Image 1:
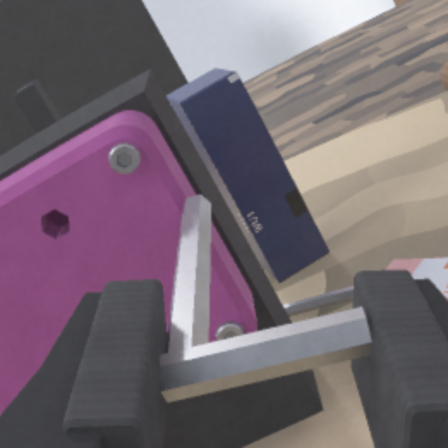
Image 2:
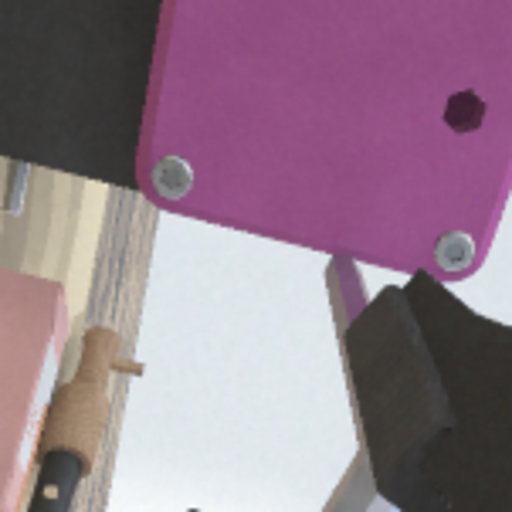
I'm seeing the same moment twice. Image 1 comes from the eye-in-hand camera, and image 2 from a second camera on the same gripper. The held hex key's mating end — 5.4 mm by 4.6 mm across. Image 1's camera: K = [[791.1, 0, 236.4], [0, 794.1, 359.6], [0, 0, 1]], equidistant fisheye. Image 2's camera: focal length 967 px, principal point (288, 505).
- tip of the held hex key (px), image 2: (342, 270)
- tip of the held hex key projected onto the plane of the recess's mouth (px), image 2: (341, 269)
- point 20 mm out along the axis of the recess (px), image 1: (36, 267)
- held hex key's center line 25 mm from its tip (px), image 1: (193, 259)
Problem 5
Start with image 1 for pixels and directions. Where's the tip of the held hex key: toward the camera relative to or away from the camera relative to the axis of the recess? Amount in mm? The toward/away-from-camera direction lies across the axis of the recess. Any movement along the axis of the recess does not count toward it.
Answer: toward, 8.8 mm
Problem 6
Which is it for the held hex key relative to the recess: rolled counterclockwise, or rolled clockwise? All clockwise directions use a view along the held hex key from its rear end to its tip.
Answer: clockwise
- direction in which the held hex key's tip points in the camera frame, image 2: [-0.02, -0.48, 0.87]
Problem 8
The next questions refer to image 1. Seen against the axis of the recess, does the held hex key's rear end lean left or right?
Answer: left
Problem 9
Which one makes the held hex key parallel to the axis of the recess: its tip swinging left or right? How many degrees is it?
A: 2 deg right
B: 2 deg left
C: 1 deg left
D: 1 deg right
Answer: B
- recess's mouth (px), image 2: (464, 111)
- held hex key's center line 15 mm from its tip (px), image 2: (350, 302)
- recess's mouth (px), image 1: (55, 224)
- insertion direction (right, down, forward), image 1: [-0.06, -0.50, 0.86]
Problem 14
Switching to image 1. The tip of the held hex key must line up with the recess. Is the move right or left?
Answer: left
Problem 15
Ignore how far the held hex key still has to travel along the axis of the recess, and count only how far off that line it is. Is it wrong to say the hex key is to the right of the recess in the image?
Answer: No
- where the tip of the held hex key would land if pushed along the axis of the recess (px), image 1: (197, 207)
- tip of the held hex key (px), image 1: (197, 207)
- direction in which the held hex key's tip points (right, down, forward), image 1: [-0.02, -0.48, 0.87]
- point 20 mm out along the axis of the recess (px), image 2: (490, 137)
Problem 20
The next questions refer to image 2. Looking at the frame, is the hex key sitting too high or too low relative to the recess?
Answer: Too low
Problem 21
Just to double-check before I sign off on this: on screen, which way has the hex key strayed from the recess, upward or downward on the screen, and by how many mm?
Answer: Downward, 20.9 mm
